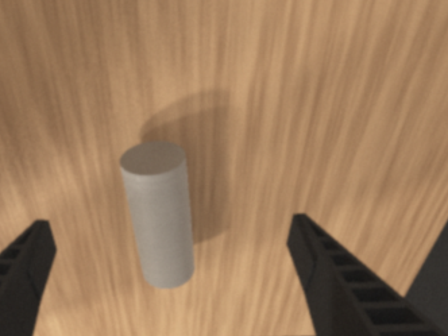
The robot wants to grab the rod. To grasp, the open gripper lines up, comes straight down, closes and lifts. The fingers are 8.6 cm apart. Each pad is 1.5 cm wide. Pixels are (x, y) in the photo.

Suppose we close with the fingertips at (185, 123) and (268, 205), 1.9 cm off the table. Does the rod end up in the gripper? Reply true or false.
false
